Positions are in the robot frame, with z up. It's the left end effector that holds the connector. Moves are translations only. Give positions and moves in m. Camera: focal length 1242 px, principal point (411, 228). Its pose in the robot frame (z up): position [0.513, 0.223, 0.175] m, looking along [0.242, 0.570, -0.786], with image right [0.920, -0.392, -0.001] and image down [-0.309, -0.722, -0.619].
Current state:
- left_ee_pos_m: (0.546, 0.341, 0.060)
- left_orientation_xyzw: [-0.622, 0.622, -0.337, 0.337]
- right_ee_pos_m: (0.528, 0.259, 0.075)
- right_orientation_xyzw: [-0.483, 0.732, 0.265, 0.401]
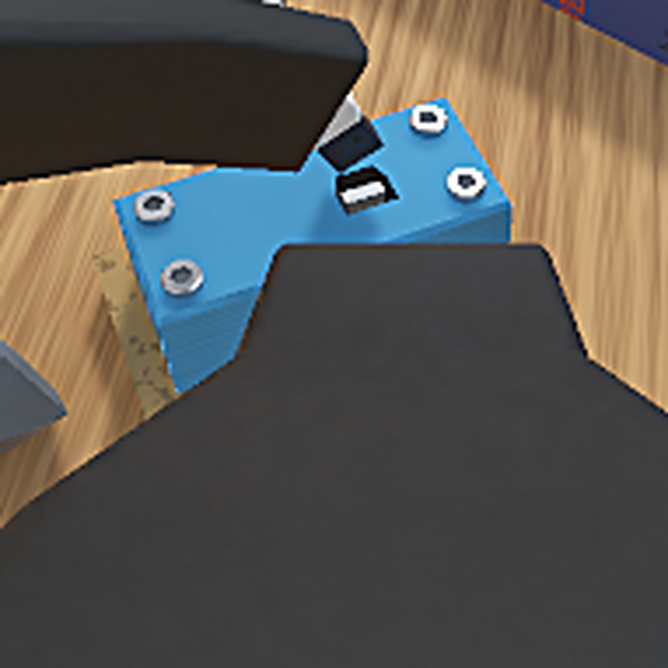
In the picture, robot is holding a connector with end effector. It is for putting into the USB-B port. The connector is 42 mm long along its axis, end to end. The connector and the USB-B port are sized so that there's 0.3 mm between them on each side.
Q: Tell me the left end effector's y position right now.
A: 0.341 m
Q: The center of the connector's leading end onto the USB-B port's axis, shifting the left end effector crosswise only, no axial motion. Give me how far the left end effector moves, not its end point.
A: (0.000, -0.004, 0.000)
